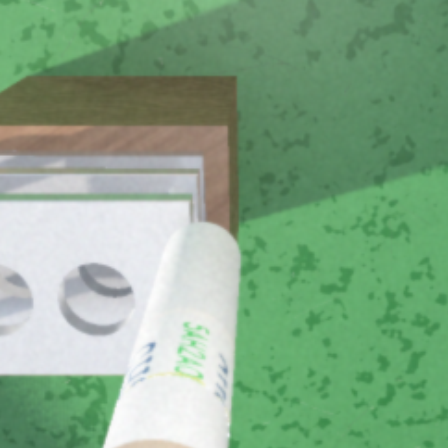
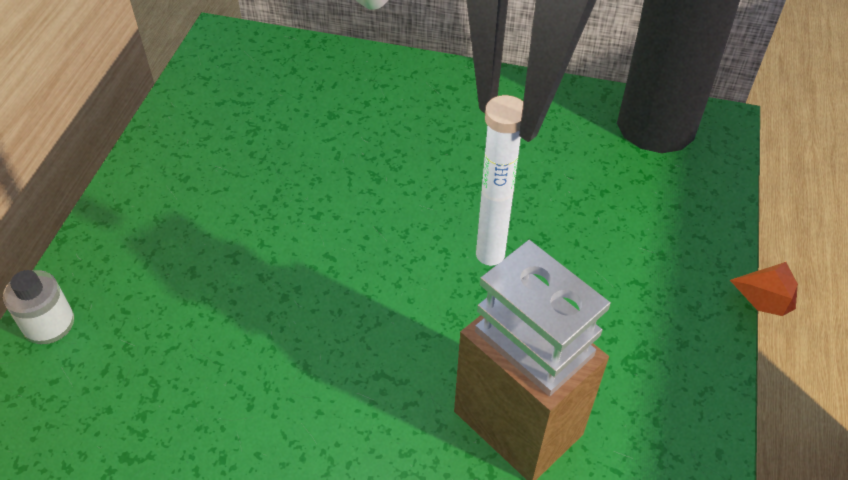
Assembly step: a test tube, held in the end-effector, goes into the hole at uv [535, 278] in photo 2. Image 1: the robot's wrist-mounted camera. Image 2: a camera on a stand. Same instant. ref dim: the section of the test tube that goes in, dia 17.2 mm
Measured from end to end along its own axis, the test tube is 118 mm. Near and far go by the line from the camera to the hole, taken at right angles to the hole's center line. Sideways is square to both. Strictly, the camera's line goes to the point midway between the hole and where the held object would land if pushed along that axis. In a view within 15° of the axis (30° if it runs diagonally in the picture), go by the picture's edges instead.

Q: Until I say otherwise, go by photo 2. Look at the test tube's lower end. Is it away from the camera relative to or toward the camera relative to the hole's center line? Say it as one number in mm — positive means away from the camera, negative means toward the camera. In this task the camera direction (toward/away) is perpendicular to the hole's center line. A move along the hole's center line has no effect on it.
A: 4.9
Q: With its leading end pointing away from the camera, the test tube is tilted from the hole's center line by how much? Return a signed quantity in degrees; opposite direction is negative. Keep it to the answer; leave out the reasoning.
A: 0
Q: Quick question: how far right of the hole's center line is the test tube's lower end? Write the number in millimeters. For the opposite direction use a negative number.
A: -29.2
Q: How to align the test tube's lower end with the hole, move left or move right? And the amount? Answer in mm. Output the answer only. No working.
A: right, 29.2 mm
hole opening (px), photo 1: x=96, y=300
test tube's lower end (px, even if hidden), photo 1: x=202, y=258
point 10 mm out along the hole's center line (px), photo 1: x=89, y=314
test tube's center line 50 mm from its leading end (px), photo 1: x=188, y=337
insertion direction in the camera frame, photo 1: [-0.03, -0.41, 0.91]
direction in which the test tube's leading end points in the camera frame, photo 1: [-0.03, -0.41, 0.91]
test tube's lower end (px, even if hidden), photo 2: x=490, y=254
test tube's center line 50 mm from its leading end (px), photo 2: x=496, y=200
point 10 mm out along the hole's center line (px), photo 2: x=537, y=268
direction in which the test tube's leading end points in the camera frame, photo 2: [-0.01, 0.63, 0.78]
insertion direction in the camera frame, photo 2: [-0.01, 0.63, 0.78]
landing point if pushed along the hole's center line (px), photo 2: x=489, y=264
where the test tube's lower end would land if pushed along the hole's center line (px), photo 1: x=205, y=246
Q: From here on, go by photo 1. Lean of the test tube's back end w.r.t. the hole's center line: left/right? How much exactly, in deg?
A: 0°
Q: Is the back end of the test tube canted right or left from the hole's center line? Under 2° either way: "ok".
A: ok
